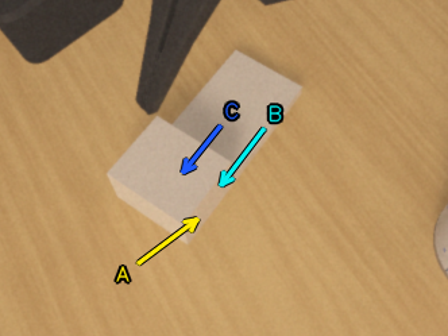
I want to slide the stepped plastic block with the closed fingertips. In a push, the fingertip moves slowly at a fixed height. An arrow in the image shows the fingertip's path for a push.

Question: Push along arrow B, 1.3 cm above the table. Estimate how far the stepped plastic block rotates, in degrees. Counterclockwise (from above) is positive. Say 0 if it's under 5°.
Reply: -9

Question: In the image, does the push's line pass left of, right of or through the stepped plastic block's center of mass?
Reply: Right of it

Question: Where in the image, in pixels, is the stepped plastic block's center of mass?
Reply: (193, 157)

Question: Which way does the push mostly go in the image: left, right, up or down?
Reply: down

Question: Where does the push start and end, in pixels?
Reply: From (263, 129) to (221, 184)
